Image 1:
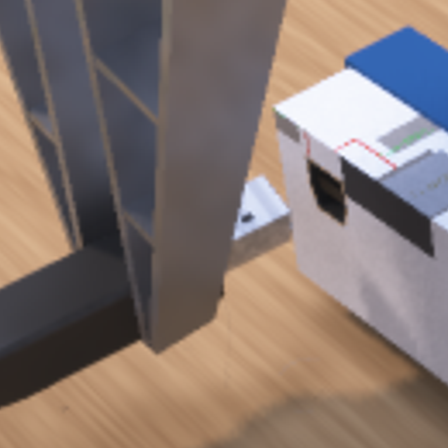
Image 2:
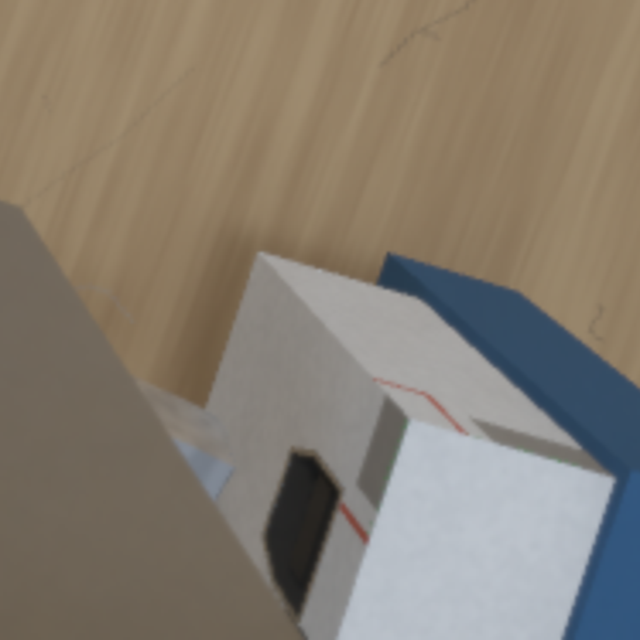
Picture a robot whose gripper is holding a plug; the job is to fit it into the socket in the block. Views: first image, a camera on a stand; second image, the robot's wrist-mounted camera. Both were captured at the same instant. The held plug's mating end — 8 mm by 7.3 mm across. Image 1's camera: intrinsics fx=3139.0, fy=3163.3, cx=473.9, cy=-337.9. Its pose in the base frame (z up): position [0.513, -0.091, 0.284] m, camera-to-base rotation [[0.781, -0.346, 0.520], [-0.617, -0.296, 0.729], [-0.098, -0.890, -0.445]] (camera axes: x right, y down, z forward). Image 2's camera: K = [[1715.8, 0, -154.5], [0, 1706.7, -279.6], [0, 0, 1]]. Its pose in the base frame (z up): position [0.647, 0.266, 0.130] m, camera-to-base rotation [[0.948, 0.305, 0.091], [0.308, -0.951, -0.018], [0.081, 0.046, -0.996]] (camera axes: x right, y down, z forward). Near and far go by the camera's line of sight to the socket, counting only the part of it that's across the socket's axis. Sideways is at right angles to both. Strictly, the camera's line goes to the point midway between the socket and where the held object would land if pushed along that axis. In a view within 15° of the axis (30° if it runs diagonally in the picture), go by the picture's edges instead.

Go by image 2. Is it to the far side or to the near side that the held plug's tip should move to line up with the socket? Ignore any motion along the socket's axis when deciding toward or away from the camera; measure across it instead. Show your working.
Image 2: tip at (200, 481), socket at (298, 523)
Image 1: tip at (279, 209), socket at (328, 193)
Let g be the gap along the axis, d the offset away from image 2's camera, and s the offset downward in image 2
s ≈ -0.9 mm
In image 2 it looks 6.4 mm out along the axis: 0.9 g + 0.43 d = 6.4
In image 1 it looks -1.2 mm across the axis (down is positive): 0.95 d + 0.31 s = -1.2
Solving: g = 7.6 mm, d = -1.0 mm
So: Far side
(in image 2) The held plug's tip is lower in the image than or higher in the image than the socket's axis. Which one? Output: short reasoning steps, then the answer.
Tip at (200, 481), socket at (298, 523)
Gap along the axis ≈ 7.5 mm
Pushed straight in, it lands at (307, 511)
Its miss has a component of 14.2 px toward the top of the picture
Scale that way ≈ 16.44 px/mm
Offset = 14.2 / 16.44 = 0.9 mm
So: Higher
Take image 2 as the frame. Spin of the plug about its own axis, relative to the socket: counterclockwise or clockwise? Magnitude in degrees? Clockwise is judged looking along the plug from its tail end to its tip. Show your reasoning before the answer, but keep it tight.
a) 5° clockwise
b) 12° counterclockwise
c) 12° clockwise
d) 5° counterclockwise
Across its tip, its midline runs from (170, 529) to (229, 432)
Matched to the socket, that would run from (172, 536) to (227, 426)
So it's rolled about 12° clockwise
So: c
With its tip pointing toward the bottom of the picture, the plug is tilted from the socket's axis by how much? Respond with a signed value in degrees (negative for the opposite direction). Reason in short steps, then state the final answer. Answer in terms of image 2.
Tip at (200, 481)
10 mm back along its center line: (61, 414)
If it were straight, that would be at (55, 440)
The difference has a component of 26.3 px toward the top of the picture
At about 16.52 px/mm, that's 26.3 / 16.52 = 1.6 mm
Its tail end leans asin(1.6 / 10) = 9° that way, so its tip points toward the bottom of the picture
So: 9
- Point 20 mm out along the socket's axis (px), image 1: (211, 256)
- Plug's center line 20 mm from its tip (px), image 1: (152, 273)
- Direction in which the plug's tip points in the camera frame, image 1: [0.85, -0.37, 0.38]
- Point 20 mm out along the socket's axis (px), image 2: (11, 442)
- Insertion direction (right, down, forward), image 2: [0.95, 0.31, 0.09]
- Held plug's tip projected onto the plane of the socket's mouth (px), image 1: (322, 186)
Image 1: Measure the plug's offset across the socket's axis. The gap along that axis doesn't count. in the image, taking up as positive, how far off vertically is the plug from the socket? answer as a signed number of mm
+1.1 mm
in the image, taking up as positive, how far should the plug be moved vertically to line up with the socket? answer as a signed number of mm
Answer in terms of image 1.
-1.1 mm
